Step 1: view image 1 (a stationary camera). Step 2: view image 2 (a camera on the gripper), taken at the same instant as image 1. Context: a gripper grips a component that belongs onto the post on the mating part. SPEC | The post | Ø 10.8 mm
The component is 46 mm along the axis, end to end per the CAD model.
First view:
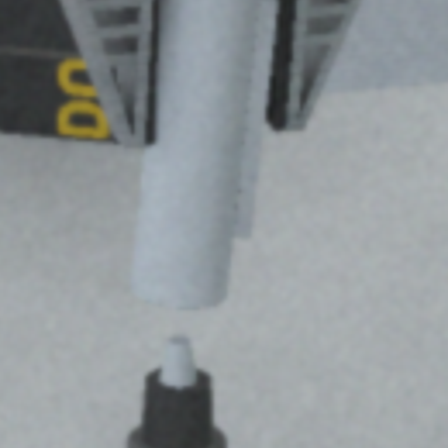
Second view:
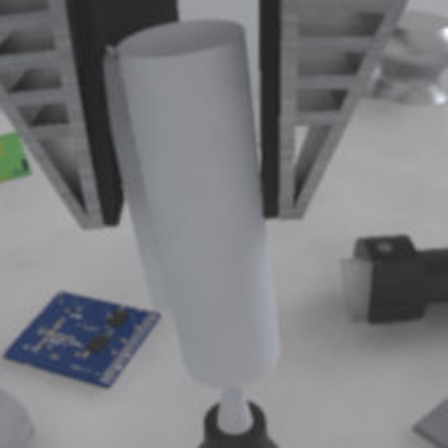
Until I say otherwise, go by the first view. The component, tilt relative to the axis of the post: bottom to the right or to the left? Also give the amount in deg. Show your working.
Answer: Bottom at x=178, y=292
30 mm back along its center line: x=199, y=90
If it were straight, that would be at x=182, y=91
The difference has a component of 17.3 px to the right
At about 7.24 px/mm, that's 17.3 / 7.24 = 2.4 mm
Its top leans asin(2.4 / 30) = 5° that way, so its bottom points to the left
=> Left, 5°
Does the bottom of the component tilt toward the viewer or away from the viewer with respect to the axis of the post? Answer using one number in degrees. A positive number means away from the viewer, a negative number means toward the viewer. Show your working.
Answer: If it were straight, the component would be seen about 67° from end-on
It's seen about 69° from end-on
Its top leans 69 - 67 = 2° away from the viewer, so its bottom points toward the viewer
=> -2
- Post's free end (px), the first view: x=179, y=340
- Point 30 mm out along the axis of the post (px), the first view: x=182, y=142
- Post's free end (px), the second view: x=232, y=393
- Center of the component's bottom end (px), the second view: x=231, y=355
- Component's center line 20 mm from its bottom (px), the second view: x=211, y=236
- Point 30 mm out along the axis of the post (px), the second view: x=222, y=218
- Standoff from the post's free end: 7.5 mm
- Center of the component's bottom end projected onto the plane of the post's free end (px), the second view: x=234, y=392
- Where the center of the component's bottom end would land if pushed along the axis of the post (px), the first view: x=178, y=340
